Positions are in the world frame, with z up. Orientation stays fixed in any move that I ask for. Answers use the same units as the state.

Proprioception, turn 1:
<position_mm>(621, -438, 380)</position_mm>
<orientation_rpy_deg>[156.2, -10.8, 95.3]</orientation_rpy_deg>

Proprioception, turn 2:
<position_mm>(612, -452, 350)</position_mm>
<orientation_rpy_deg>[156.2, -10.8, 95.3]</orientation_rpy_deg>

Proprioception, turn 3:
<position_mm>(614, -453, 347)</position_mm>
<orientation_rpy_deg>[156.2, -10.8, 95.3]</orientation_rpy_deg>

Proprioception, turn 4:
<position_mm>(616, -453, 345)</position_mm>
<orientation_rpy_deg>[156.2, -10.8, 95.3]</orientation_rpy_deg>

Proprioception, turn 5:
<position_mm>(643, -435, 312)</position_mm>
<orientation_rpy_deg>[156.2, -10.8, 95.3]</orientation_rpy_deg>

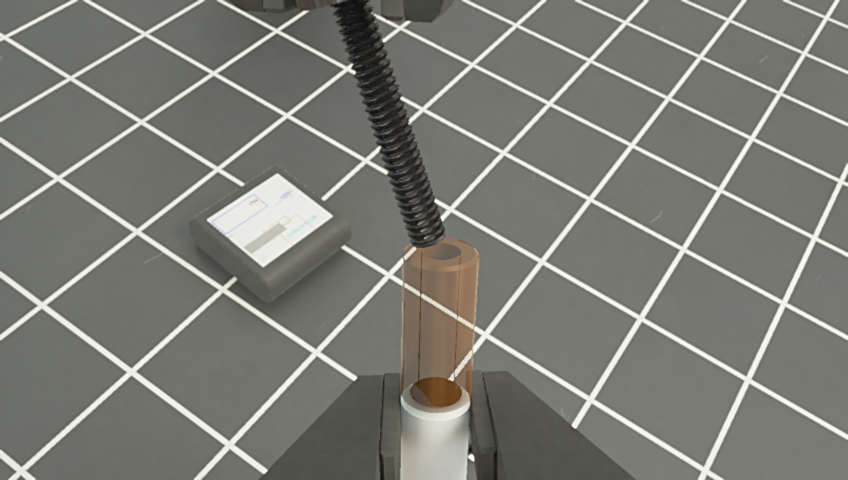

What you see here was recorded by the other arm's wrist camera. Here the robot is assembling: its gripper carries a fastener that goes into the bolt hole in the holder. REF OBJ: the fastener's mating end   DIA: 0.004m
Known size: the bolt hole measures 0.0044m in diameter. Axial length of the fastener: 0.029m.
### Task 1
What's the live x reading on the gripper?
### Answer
643
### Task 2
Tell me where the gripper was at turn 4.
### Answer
(616, -453, 345)
